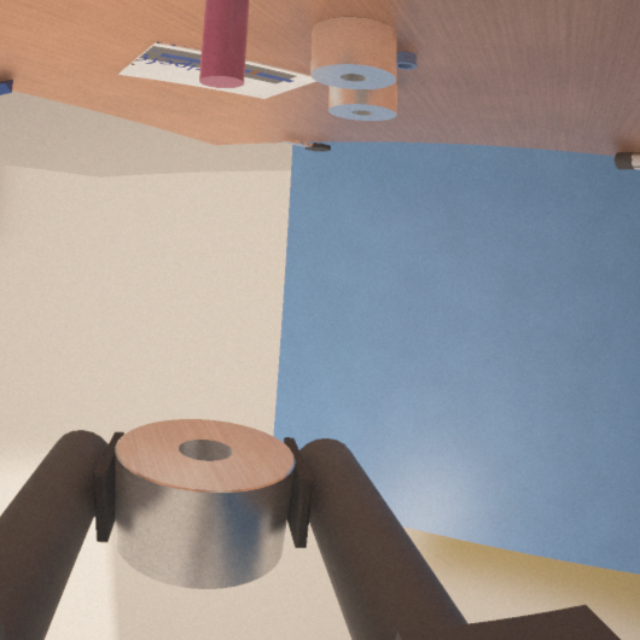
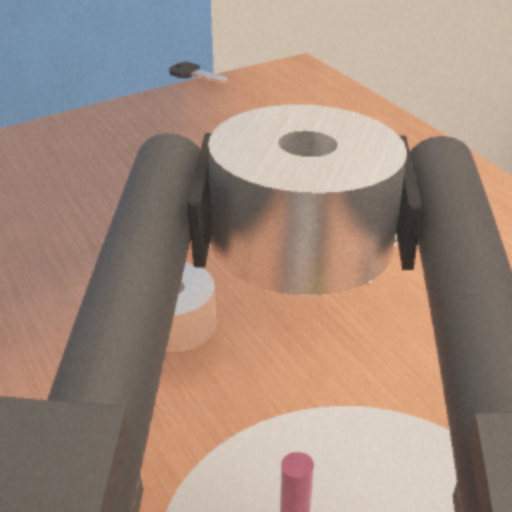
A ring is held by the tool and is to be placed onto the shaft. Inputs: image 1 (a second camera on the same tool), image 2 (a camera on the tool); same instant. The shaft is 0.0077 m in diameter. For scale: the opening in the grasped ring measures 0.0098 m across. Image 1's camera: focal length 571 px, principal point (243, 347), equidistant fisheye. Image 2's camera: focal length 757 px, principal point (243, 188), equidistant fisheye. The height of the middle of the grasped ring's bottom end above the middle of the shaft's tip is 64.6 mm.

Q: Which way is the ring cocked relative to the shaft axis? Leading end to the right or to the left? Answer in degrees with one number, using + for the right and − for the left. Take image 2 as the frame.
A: -2
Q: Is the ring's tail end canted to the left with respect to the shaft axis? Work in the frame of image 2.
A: no
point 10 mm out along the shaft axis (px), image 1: (218, 138)
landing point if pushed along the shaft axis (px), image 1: (225, 81)
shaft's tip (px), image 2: (297, 464)
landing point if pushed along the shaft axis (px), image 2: (294, 466)
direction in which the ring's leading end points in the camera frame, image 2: [-0.01, 0.87, 0.49]
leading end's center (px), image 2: (302, 240)
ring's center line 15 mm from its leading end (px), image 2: (306, 165)
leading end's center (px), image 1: (205, 449)
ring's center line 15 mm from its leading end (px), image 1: (200, 521)
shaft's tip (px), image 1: (221, 82)
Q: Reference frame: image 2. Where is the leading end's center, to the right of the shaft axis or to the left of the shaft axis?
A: left
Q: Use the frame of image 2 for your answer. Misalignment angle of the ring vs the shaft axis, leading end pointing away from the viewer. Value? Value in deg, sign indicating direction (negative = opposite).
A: -2
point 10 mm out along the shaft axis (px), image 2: (298, 437)
